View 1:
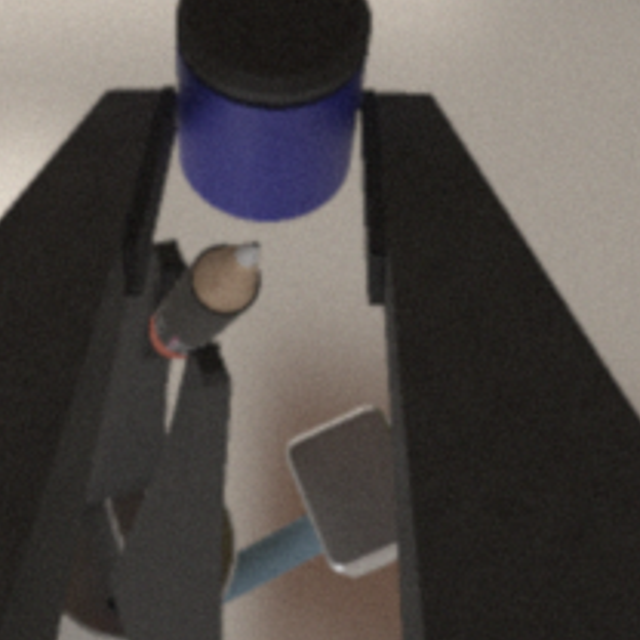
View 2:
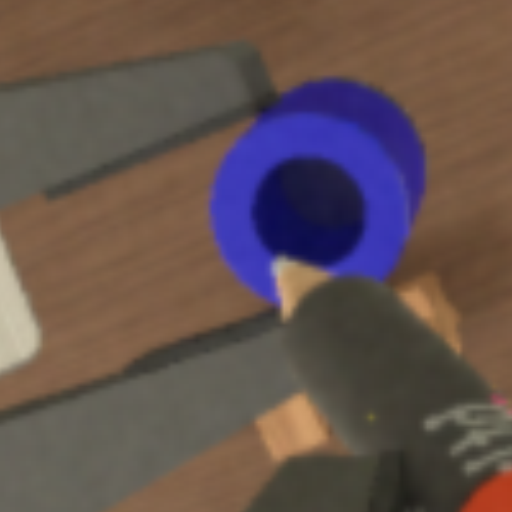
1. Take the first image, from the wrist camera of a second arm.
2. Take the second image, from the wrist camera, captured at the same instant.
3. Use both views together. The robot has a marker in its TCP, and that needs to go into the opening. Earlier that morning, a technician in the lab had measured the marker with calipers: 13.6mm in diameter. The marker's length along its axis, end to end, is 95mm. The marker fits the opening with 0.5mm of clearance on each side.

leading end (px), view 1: (256, 245)
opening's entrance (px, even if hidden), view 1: (264, 151)
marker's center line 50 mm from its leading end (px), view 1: (208, 297)
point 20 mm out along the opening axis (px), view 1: (259, 226)
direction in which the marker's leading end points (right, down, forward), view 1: [0.12, -0.30, -0.95]
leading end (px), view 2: (279, 263)
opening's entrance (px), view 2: (309, 213)
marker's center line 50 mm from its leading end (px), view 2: (401, 399)
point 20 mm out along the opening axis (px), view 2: (286, 250)
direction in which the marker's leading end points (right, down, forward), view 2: [-0.27, -0.38, 0.89]
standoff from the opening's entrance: 26 mm
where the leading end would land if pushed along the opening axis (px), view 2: (309, 215)
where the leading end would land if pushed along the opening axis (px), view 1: (263, 151)
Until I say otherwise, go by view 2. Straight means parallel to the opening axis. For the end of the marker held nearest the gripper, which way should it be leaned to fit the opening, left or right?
left
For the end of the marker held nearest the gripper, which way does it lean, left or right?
right
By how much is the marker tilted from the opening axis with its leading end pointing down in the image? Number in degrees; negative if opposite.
-1
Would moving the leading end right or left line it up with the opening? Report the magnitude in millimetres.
0 mm
